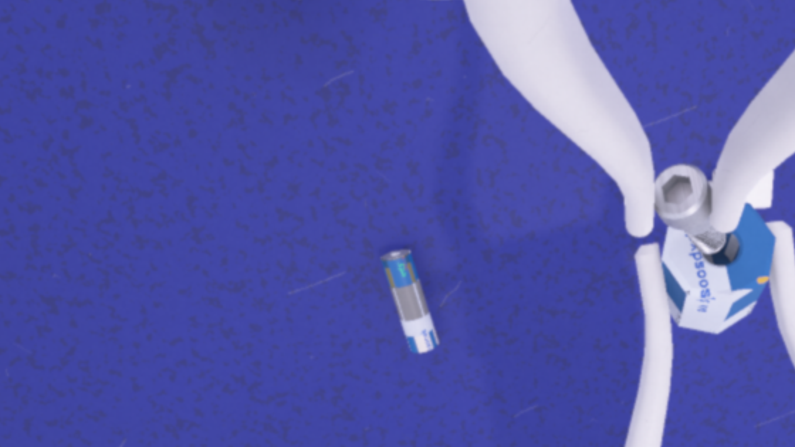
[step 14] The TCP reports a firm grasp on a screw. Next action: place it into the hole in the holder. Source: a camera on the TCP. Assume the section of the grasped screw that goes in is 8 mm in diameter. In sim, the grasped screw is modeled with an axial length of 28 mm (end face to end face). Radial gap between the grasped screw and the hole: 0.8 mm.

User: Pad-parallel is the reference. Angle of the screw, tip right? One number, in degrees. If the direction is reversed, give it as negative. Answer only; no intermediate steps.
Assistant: 19

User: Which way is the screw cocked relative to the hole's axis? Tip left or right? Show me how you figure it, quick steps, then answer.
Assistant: Tip at [710, 239]
20 mm back along its center line: [687, 204]
If it were straight, that would be at [720, 203]
The difference has a component of 31.4 px left
At about 4.63 px/mm, that's 31.4 / 4.63 = 6.8 mm
Its back end leans asin(6.8 / 20) = 20° that way, so its tip points right
Answer: right

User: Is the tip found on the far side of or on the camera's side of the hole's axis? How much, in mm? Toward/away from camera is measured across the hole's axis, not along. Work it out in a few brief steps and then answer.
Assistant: Tip at [710, 239], hole at [720, 246]
Gap along the axis ≈ 1.8 mm
Pushed straight in, it lands at [709, 241]
Its miss has a component of 1.2 px away from the camera
Scale that way ≈ 3.87 px/mm
Offset = 1.2 / 3.87 = 0.3 mm
Answer: far side, 0.3 mm
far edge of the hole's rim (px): [725, 228]
